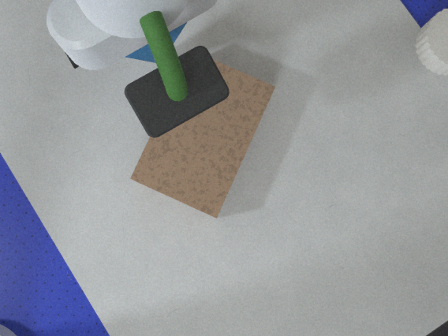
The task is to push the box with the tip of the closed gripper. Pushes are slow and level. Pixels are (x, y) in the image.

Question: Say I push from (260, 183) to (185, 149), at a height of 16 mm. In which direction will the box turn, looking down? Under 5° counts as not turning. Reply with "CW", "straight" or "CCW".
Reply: CW
